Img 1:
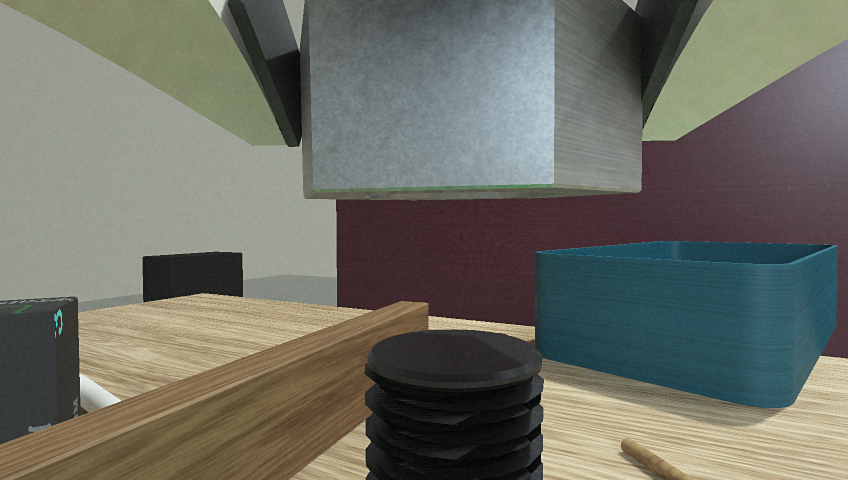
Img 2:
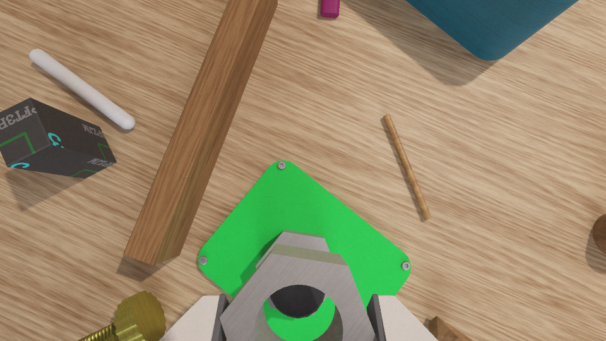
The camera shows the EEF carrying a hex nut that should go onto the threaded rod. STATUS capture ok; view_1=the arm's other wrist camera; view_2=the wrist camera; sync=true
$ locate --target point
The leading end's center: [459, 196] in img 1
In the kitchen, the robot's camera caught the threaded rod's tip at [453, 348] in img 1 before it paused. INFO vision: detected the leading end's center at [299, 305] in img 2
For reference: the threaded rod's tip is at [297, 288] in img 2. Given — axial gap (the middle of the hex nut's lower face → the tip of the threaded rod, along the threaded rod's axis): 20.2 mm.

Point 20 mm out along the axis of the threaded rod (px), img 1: [453, 197]
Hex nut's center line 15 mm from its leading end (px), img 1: [458, 79]
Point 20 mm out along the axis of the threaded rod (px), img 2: [297, 303]
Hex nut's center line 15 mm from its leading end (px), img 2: [298, 322]
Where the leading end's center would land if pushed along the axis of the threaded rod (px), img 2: [299, 290]
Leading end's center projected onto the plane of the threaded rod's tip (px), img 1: [459, 349]
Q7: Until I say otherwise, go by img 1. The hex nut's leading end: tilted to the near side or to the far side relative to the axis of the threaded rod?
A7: Far side
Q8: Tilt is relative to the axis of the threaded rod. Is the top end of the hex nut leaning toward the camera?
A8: Yes
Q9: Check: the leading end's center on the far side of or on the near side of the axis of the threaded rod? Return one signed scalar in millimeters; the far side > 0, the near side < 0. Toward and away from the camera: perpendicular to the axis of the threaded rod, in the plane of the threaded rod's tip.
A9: -0.5
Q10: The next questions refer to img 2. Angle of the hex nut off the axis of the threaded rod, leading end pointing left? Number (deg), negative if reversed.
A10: 0
